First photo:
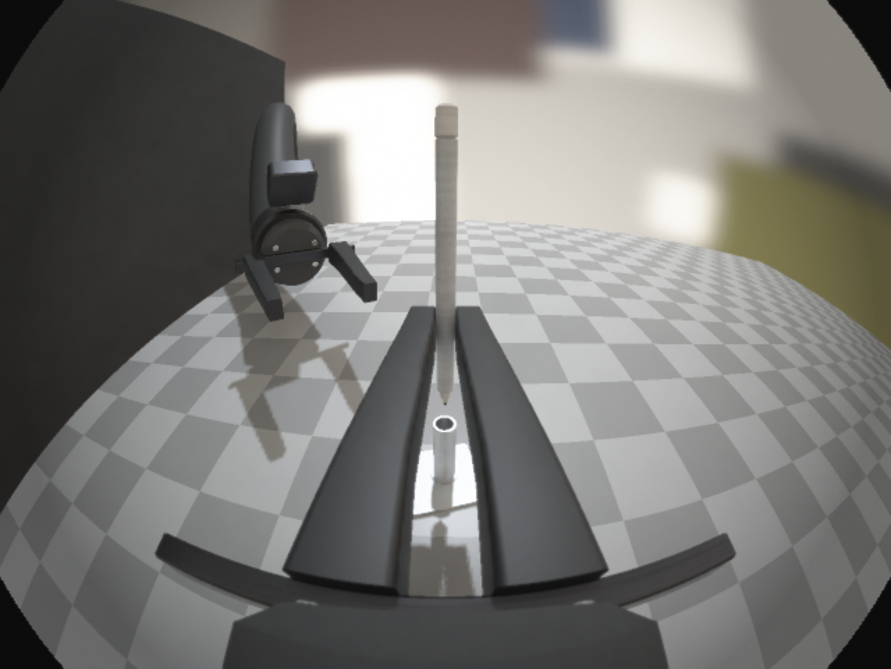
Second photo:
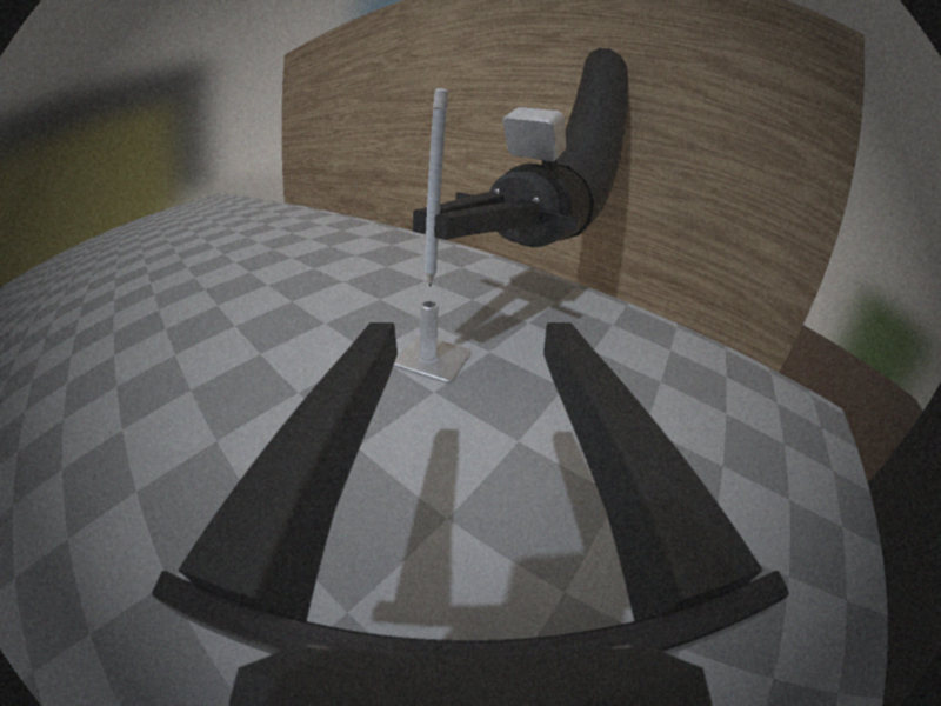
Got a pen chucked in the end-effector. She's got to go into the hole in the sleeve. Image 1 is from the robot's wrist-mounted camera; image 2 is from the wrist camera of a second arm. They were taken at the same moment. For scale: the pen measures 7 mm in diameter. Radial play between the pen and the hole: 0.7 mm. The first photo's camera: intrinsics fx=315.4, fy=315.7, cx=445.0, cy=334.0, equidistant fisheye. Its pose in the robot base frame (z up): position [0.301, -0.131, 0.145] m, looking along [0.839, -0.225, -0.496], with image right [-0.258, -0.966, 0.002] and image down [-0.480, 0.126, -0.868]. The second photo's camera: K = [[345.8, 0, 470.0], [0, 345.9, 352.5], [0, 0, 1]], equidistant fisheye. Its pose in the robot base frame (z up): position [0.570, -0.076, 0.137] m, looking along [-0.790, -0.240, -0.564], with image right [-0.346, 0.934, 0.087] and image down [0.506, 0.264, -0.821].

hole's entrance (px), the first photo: [444, 423]
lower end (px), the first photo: [445, 405]
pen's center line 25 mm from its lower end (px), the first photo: [445, 356]
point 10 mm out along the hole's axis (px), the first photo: [444, 407]
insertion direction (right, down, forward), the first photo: [0.00, 0.87, 0.50]
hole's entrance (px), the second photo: [429, 304]
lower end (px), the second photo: [430, 286]
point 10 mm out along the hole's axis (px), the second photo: [430, 289]
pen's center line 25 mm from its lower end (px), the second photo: [431, 246]
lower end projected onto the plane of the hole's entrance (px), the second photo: [429, 304]
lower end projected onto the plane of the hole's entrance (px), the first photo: [445, 424]
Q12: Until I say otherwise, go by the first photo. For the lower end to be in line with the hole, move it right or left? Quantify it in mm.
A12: 0.2 mm left
